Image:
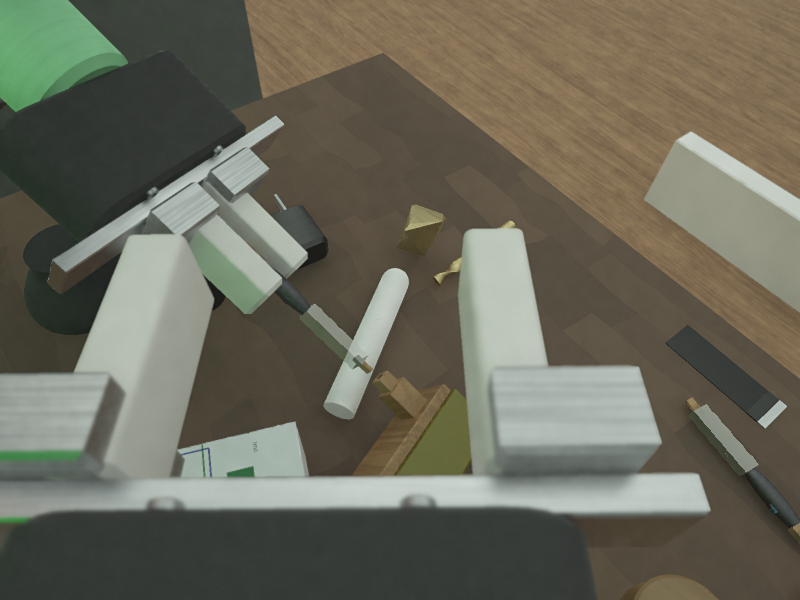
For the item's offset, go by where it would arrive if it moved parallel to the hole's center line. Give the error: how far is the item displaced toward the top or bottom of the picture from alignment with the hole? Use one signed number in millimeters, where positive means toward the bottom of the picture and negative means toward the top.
+1.3 mm
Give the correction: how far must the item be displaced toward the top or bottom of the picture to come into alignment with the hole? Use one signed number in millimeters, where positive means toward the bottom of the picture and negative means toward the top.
-1.3 mm
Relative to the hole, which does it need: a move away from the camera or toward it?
toward
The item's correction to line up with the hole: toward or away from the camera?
Toward
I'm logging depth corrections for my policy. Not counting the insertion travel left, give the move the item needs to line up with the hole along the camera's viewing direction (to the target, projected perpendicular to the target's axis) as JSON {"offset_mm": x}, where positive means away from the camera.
{"offset_mm": -3.5}
